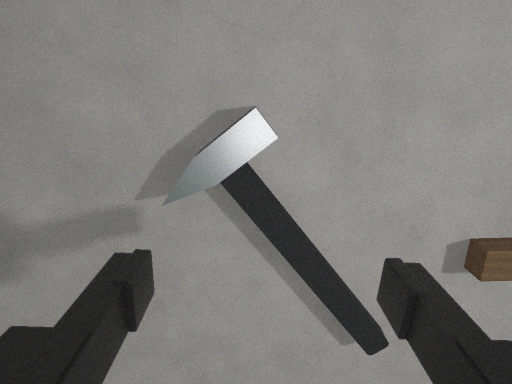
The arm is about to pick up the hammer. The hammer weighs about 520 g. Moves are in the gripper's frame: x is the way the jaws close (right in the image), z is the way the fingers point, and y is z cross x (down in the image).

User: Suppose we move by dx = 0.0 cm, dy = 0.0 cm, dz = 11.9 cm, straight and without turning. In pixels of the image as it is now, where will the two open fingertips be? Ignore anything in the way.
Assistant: (199, 185) and (322, 190)

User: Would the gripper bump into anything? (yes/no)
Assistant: yes

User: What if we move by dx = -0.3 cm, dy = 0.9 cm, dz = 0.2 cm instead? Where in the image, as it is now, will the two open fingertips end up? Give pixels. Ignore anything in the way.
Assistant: (150, 286) and (369, 293)

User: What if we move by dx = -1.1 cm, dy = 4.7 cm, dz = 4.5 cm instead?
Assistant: (162, 294) and (320, 299)

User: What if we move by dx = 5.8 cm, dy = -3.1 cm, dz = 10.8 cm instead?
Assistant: (275, 153) and (407, 159)

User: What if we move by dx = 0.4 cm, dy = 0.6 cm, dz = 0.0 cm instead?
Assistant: (162, 284) and (385, 291)
